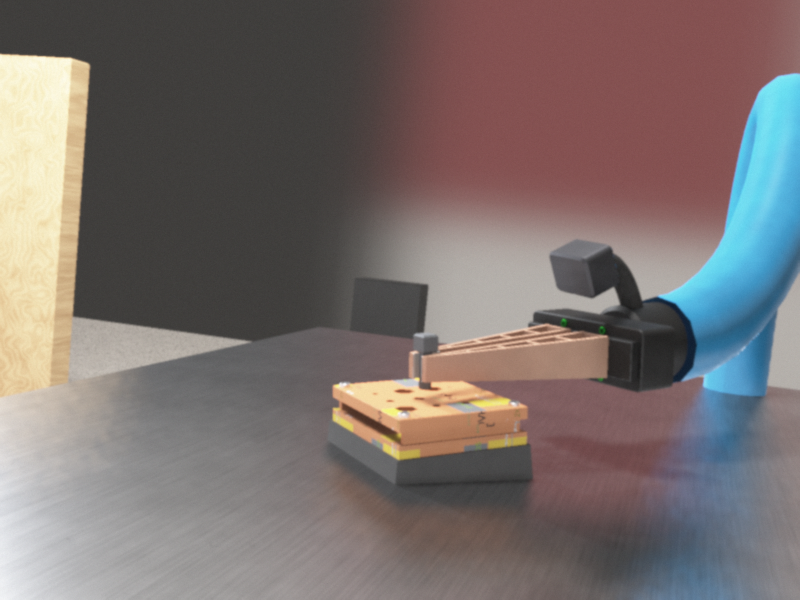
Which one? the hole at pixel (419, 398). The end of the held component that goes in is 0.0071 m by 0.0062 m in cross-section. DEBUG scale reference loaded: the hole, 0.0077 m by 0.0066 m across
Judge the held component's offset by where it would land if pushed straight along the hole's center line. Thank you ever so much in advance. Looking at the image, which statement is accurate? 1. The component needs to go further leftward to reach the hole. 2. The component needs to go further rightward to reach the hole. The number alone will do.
1

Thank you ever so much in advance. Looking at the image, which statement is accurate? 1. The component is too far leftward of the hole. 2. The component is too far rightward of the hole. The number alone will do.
2

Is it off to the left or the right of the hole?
right
